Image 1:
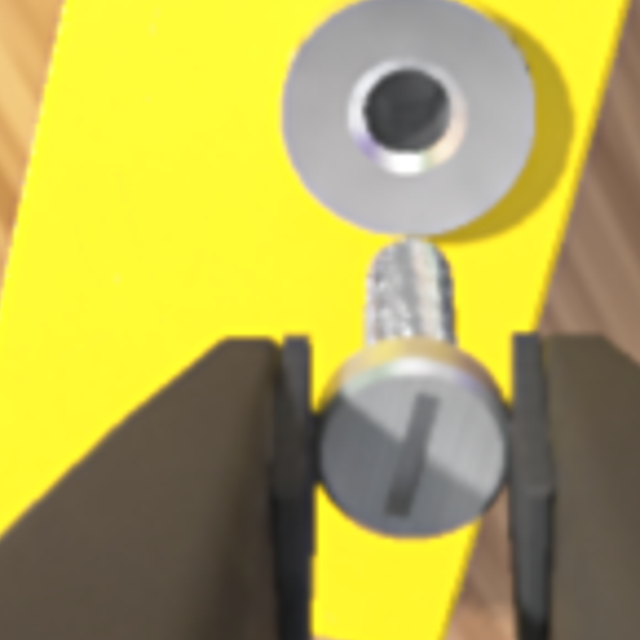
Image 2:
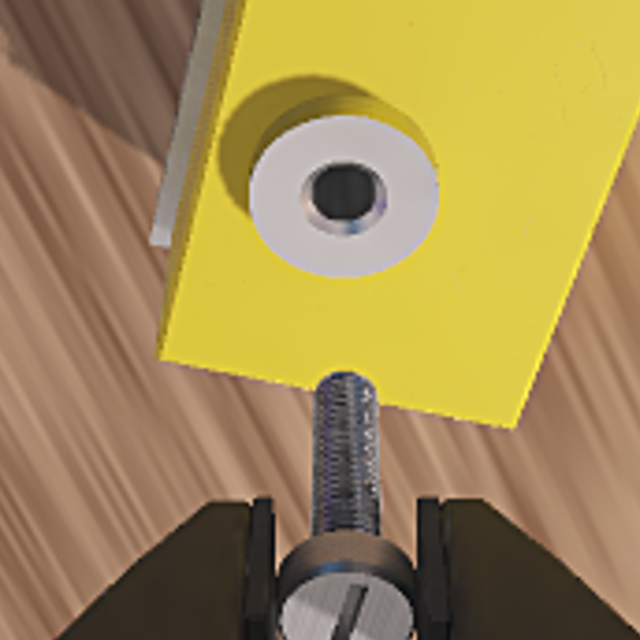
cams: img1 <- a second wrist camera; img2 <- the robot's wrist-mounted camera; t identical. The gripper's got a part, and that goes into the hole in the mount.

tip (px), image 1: x=409, y=277
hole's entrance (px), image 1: x=407, y=115
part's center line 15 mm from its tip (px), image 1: x=411, y=362
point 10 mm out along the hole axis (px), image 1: x=407, y=149
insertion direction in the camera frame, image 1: [0.02, -0.20, 0.98]
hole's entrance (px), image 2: x=343, y=199
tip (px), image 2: x=345, y=394
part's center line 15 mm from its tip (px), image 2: x=346, y=502
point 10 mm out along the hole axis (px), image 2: x=344, y=248
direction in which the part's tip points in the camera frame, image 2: [0.01, -0.53, 0.85]
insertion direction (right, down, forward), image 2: [0.01, -0.54, 0.84]
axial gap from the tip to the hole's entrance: 36.5 mm
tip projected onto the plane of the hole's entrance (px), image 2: x=343, y=189
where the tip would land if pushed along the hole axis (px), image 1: x=408, y=130
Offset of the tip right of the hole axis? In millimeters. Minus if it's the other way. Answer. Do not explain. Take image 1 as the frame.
0.1
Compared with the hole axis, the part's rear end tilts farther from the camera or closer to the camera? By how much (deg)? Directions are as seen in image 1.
1° farther
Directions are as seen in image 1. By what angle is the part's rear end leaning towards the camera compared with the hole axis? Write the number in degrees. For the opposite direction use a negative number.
-1
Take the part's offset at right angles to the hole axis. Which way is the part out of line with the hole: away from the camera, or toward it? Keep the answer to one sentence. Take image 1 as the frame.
It is out of line away from the camera.
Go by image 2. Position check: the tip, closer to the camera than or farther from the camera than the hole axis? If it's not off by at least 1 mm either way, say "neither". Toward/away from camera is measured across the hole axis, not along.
closer
